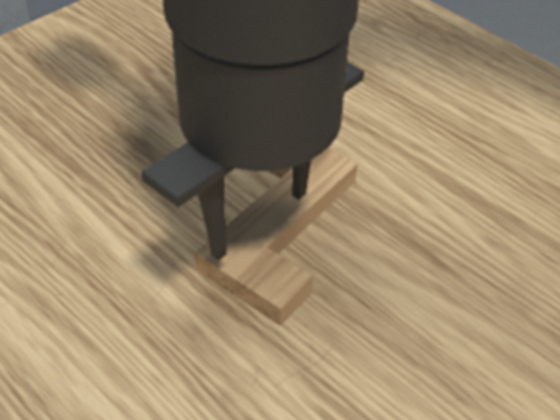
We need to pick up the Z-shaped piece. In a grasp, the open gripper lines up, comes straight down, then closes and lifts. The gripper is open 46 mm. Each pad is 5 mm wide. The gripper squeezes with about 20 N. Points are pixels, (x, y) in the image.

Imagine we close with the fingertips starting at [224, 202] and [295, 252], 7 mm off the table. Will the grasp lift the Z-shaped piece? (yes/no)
yes
